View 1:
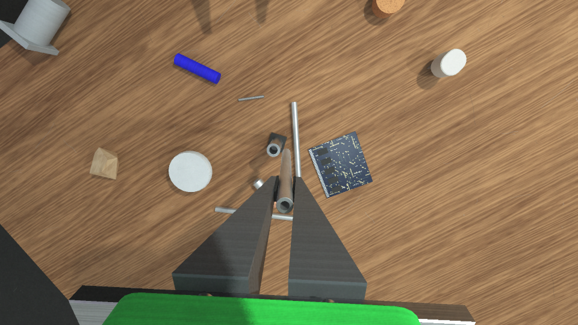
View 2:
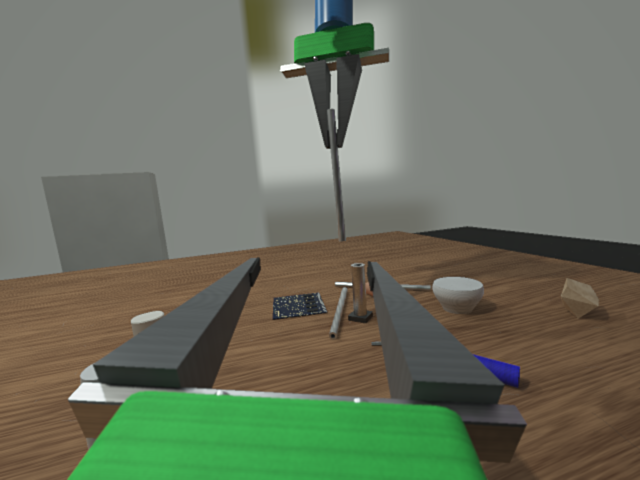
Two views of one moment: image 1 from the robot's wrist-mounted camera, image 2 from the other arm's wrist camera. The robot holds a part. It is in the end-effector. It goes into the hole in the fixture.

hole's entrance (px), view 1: x=273, y=150
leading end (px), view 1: x=286, y=152
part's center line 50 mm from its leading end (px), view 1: x=285, y=163
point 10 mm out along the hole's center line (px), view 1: x=272, y=151
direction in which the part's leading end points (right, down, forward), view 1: [-0.01, -0.21, 0.98]
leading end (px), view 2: x=342, y=240
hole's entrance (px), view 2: x=357, y=264
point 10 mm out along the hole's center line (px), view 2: x=357, y=256
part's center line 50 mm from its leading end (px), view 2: x=338, y=195
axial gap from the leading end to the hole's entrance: 28.4 mm
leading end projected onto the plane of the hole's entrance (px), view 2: x=344, y=265
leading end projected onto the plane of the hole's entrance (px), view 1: x=287, y=147

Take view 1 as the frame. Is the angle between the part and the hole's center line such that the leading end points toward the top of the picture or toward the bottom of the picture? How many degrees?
up, 0.1°

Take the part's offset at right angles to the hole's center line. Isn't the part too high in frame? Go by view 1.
Yes

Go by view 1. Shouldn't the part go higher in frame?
No

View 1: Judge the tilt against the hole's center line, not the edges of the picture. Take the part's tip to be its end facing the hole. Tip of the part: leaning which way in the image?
Left
